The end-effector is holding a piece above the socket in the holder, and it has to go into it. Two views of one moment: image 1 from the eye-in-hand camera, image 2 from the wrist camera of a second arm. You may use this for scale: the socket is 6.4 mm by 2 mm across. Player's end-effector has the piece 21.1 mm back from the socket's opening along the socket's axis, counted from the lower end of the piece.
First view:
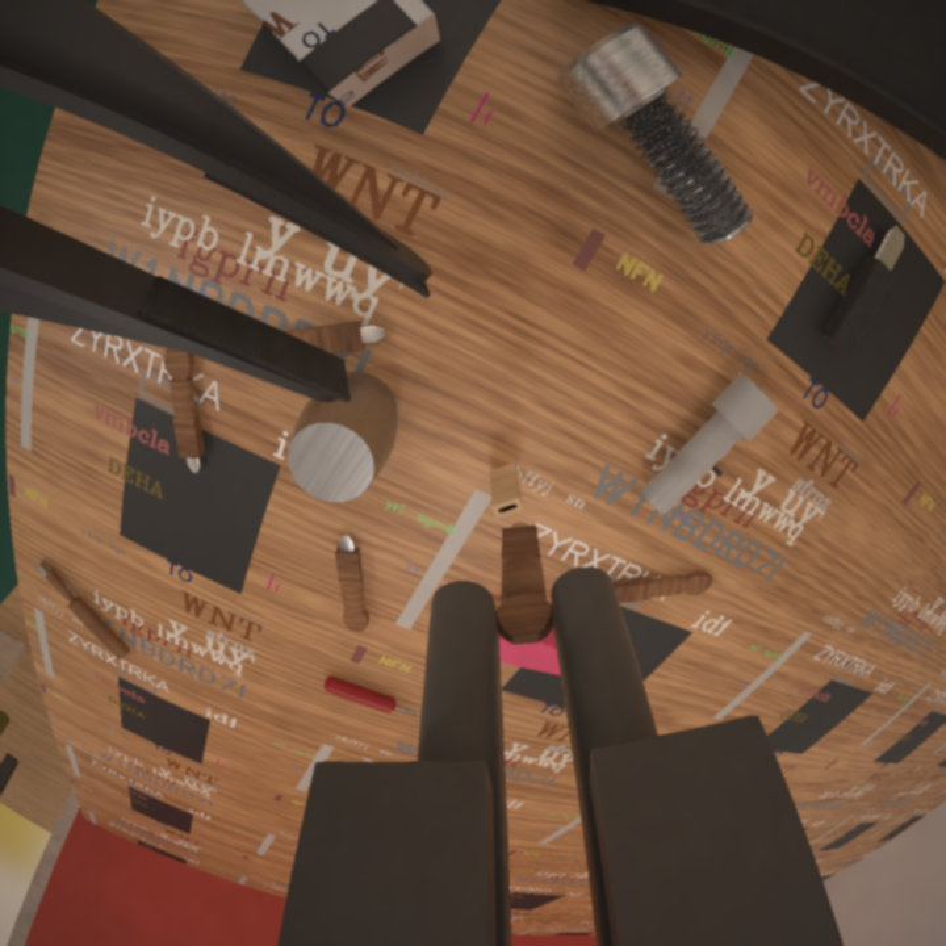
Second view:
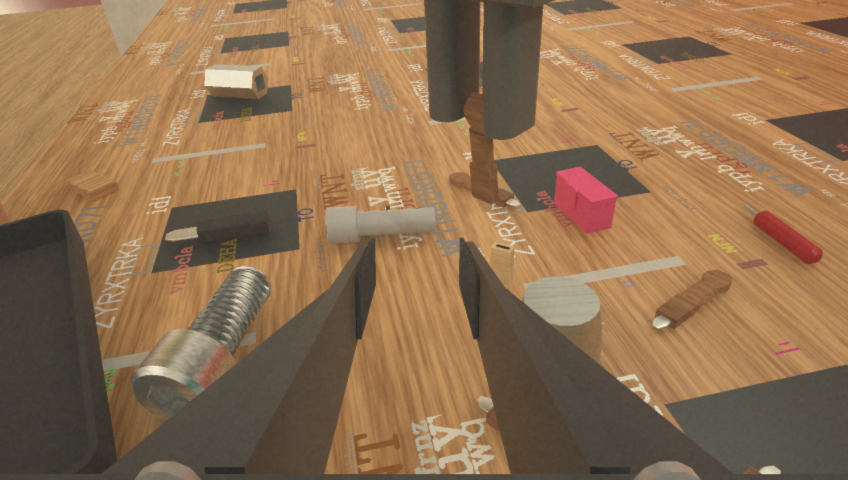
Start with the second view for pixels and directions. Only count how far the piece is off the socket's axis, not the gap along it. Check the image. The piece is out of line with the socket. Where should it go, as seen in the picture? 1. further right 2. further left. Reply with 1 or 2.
1

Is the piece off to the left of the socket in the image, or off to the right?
It's off to the left.
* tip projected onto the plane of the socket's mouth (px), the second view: (485, 253)
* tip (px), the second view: (486, 211)
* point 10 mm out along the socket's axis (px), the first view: (509, 526)

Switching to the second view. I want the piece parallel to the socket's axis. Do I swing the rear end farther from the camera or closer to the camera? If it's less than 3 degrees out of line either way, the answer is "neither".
farther

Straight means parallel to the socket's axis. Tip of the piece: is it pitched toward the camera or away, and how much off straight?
Away, 8°

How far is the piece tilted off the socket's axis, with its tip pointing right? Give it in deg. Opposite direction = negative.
+4

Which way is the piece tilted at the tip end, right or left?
Right
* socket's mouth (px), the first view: (507, 508)
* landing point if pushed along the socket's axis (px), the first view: (514, 484)

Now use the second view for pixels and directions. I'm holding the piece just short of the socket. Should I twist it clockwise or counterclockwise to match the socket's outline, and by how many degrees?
Counterclockwise, 14 degrees.

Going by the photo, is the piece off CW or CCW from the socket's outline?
It's off 14° CW.
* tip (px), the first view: (519, 523)

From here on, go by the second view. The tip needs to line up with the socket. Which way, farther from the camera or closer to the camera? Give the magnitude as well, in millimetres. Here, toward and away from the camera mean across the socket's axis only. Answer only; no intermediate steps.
5.0 mm farther
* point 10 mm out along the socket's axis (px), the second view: (503, 227)
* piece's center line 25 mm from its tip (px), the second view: (482, 160)
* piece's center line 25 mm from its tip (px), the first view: (522, 568)
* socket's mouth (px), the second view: (502, 246)

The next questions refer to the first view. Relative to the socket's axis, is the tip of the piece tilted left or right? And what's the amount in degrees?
2 degrees right

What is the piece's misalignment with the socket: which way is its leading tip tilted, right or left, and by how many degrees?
Right, 2 degrees
